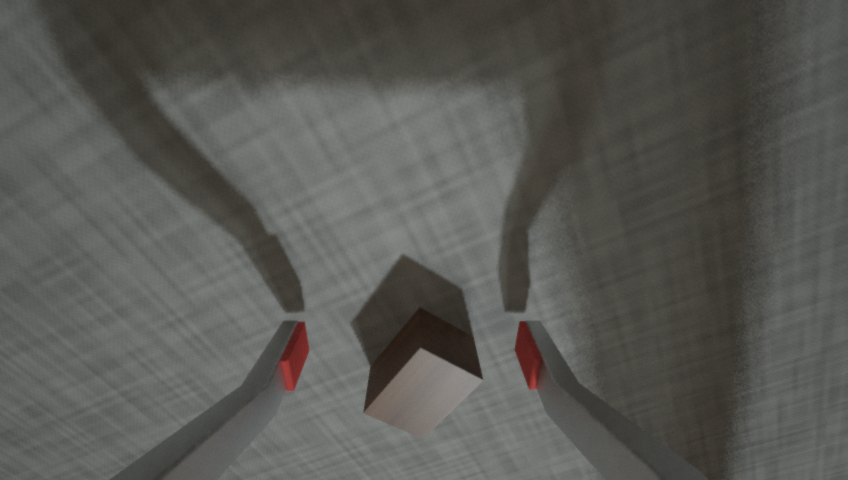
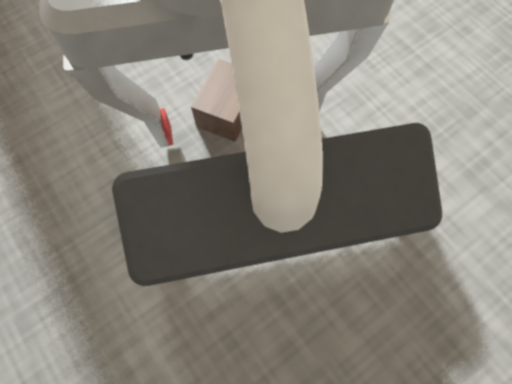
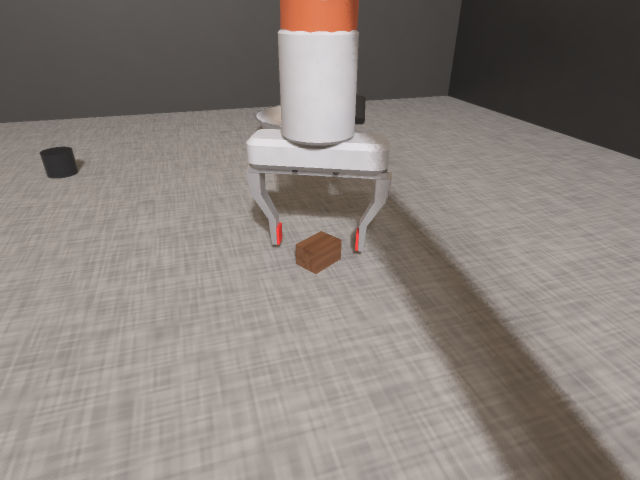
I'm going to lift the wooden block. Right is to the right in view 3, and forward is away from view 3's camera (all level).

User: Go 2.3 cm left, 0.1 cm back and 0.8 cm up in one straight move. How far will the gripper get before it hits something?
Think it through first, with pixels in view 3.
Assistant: Path of the gripper's tip: (317, 244) to (292, 238)
Height above the table: 0.9 cm to 1.6 cm
After 1.5 cm, a finger hits the wooden block at (341, 239).
Answer: About 1.5 cm
